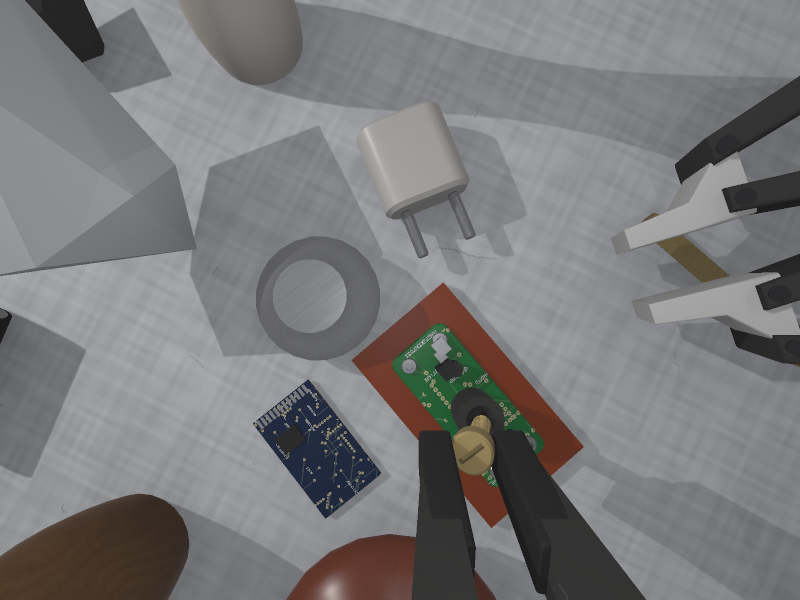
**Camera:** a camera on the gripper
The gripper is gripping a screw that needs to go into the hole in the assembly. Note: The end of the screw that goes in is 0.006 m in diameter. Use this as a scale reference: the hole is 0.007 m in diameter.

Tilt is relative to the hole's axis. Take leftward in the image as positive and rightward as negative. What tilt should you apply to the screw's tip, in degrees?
18°
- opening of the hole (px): (480, 420)
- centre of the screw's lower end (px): (481, 423)
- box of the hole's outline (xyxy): [470, 410, 491, 431]
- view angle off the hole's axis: 19 deg
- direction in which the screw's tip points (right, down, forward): [0.31, 0.02, 0.95]
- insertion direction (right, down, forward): [0.00, 0.05, 1.00]
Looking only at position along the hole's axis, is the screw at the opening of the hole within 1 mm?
yes
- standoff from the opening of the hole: 1 mm
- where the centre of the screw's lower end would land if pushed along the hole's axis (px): (481, 422)
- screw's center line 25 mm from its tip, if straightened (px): (502, 450)
